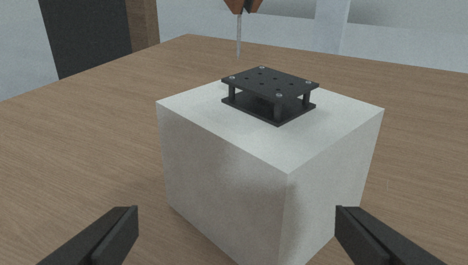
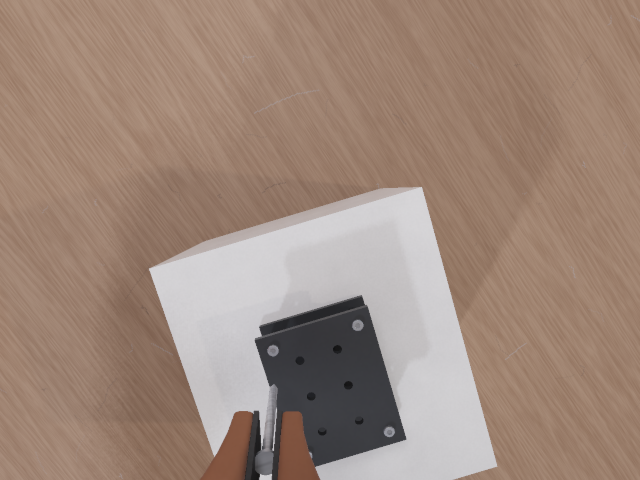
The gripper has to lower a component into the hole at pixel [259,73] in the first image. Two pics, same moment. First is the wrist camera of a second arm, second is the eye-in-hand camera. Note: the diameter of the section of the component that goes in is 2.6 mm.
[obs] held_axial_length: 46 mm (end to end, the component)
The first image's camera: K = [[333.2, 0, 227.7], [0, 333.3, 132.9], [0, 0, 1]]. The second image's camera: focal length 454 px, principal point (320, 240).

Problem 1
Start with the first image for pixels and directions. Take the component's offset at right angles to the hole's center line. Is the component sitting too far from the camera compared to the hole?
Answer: No
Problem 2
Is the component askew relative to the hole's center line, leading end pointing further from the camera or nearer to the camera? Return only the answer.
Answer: Nearer
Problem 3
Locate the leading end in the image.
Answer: (238, 59)
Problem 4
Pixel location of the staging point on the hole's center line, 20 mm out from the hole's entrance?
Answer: (261, 47)
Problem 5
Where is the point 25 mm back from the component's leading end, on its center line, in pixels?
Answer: (239, 21)
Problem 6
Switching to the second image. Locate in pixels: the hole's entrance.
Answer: (337, 349)
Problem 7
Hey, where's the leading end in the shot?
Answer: (274, 384)
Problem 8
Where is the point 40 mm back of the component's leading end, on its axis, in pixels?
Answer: (267, 448)
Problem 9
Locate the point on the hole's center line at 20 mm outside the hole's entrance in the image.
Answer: (341, 370)
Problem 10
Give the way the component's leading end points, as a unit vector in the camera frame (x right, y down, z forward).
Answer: [-0.06, -0.08, 1.00]
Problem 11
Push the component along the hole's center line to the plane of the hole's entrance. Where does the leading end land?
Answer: (277, 366)
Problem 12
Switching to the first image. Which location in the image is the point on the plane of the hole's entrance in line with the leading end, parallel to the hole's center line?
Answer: (237, 81)
